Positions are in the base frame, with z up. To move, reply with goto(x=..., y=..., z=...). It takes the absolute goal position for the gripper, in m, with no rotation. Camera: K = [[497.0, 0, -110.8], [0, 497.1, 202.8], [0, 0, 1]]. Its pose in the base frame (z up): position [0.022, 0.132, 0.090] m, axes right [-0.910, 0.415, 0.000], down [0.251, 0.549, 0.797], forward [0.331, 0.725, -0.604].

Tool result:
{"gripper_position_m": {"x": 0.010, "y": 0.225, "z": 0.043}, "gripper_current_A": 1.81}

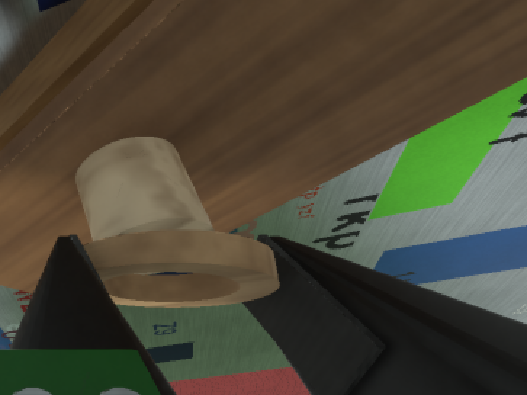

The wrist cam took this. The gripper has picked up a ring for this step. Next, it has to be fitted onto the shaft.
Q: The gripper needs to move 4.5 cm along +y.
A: goto(x=0.010, y=0.270, z=0.043)

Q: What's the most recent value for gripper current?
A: 1.81 A
